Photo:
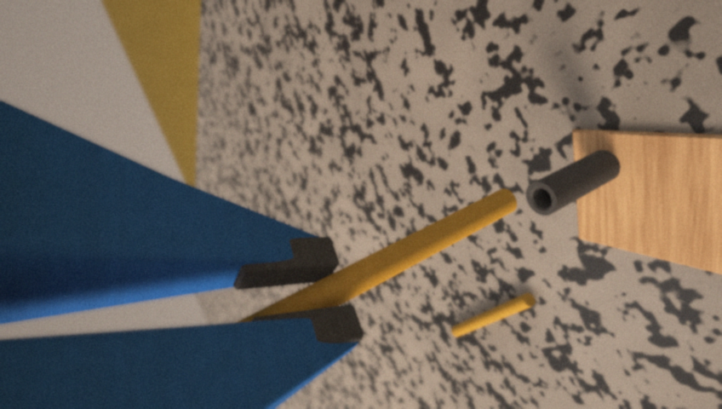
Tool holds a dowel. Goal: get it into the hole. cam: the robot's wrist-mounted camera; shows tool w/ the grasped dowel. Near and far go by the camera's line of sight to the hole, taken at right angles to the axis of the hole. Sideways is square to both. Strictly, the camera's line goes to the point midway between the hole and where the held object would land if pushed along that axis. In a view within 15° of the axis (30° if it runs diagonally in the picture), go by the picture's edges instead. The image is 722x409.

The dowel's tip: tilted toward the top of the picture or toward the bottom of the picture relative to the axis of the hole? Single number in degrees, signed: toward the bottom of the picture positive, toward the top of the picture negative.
-1

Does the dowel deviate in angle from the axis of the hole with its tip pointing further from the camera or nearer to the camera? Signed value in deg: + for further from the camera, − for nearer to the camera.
-1

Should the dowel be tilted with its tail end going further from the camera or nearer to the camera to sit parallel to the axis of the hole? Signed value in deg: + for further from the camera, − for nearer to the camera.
-1

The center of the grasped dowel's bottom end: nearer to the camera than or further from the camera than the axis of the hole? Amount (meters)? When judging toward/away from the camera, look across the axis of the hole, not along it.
Nearer, 0.0152 m

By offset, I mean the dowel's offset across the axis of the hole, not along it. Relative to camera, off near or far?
Near
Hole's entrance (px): (540, 198)
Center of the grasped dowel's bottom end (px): (506, 200)
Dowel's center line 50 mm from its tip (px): (320, 297)
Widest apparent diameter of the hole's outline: 22 px
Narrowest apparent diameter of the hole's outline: 17 px
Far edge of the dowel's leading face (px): (499, 204)
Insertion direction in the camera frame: [0.82, -0.34, 0.45]
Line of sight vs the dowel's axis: 48°
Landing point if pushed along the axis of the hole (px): (574, 166)
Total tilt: 2°
